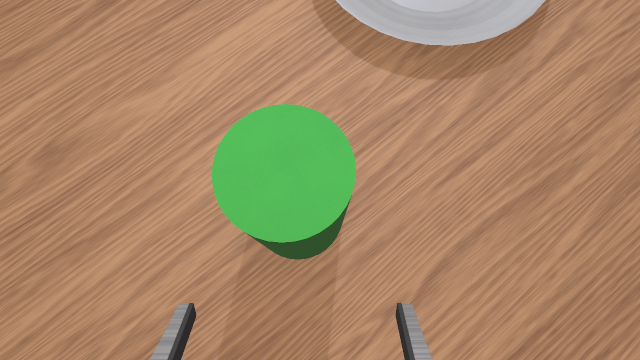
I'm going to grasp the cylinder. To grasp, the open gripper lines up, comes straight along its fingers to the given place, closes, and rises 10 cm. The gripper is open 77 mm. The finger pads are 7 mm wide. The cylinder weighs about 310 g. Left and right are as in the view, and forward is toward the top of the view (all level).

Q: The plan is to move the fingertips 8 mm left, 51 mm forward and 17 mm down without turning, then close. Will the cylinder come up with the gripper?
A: Yes.

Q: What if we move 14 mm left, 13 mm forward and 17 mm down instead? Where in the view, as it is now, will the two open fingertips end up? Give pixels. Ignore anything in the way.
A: (179, 276) and (356, 276)

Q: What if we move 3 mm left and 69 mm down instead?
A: (229, 301) and (367, 301)

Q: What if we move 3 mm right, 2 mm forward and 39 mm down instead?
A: (226, 299) and (386, 299)

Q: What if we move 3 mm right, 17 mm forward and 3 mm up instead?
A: (204, 262) and (402, 262)

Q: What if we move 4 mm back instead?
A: (194, 318) and (396, 318)

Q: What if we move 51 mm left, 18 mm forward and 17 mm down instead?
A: (95, 264) and (270, 264)

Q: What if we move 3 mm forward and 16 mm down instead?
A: (208, 300) and (388, 300)

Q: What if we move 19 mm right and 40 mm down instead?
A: (260, 303) and (419, 303)
